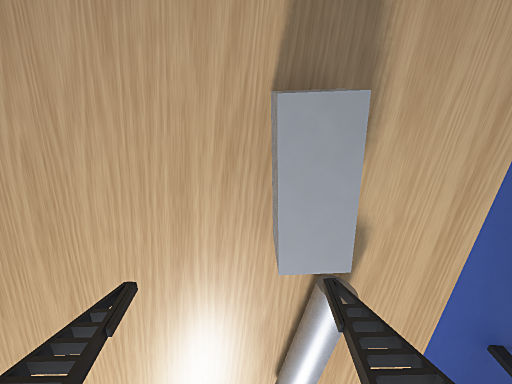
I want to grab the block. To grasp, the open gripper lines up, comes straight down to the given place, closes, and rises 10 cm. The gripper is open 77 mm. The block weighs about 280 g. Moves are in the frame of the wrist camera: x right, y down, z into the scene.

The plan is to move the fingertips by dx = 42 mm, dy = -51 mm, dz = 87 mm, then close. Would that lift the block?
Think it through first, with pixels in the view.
Open fingertips: (245, 175) and (350, 173)
Their height above the table: 17 mm
Way in: clear.
The fingers overlap it by 36 mm from their tips.
Width at the pads: 49 mm
Once gripped, the pads press on it head-on.
Weight: about 280 g
Center of mass: (310, 180), 2 mm horizontally from the middle of where it's gripped
The pads can hold that.
Answer: Yes.

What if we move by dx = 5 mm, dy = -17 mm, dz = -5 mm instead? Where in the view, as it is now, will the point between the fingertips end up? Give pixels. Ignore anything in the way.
(241, 245)

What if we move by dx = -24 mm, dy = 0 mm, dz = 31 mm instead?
(191, 264)
